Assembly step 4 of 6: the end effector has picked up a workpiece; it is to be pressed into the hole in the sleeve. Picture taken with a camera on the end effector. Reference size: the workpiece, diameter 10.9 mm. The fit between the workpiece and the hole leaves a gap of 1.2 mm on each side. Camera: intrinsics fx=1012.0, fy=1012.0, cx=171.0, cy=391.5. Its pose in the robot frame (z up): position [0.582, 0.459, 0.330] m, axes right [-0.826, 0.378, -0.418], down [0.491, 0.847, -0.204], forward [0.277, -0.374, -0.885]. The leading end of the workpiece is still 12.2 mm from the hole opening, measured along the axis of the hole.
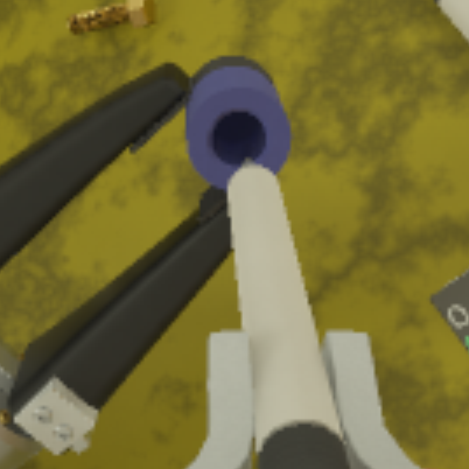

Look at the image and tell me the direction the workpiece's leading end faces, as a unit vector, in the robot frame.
[-0.01, -0.74, -0.67]

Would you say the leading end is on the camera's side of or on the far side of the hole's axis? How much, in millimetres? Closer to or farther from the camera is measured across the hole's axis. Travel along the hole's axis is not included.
far side, 1 mm

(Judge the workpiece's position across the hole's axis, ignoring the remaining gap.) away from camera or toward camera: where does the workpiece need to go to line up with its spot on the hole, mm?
toward camera, 1 mm

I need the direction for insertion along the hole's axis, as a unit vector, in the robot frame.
[0.00, -0.74, -0.67]

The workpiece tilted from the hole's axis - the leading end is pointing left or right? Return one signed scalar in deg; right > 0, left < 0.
1

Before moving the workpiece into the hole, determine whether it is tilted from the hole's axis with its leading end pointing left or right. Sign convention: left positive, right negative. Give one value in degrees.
-1
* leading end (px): (247, 160)
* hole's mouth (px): (238, 140)
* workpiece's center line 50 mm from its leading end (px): (262, 240)
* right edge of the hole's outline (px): (266, 133)
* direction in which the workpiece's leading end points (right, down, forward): [0.01, -0.50, 0.87]
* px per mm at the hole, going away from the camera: 4.1
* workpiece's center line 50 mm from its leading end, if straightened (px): (265, 239)
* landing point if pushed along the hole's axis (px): (244, 145)
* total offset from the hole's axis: 2 mm
